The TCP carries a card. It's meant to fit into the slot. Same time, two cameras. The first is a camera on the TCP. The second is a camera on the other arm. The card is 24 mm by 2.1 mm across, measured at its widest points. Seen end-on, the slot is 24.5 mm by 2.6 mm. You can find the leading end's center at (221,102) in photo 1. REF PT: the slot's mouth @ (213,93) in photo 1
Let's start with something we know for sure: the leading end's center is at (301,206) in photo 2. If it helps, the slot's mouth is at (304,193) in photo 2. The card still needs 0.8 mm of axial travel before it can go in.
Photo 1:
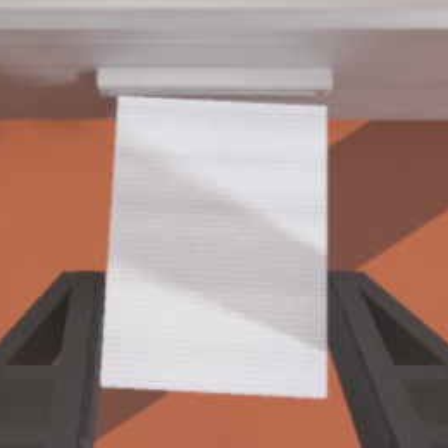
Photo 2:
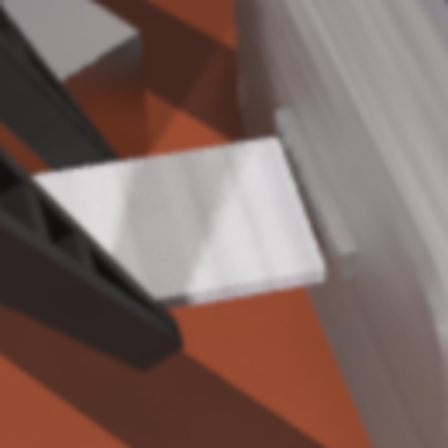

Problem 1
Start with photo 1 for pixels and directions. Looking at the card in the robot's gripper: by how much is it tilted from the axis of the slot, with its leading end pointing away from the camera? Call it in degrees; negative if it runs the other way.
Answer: +2
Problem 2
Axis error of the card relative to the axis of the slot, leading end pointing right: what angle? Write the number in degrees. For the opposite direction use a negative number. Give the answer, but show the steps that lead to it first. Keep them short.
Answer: Leading end at (221,102)
30 mm back along its center line: (213,372)
If it were straight, that would be at (226,372)
The difference has a component of 13.5 px left
At about 9.27 px/mm, that's 13.5 / 9.27 = 1.5 mm
Its back end leans asin(1.5 / 30) = 3° that way, so its leading end points right
So: +3
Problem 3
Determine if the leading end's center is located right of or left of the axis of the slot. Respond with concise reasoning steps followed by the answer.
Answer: Leading end at (221,102), slot at (213,93)
Gap along the axis ≈ 0.8 mm
Pushed straight in, it lands at (221,95)
Its miss has a component of 8.0 px right
Scale that way ≈ 8.64 px/mm
Offset = 8.0 / 8.64 = 0.9 mm
So: right
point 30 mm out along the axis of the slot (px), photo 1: (218,365)
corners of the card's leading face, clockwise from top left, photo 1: (118,94), (326,105), (323,109), (119,99)
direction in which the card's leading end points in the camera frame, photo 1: [0.05, -0.95, 0.30]
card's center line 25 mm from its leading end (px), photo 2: (101,240)
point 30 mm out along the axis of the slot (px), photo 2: (67,248)
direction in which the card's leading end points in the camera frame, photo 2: [0.96, -0.15, 0.24]
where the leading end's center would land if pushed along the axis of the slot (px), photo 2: (307,205)
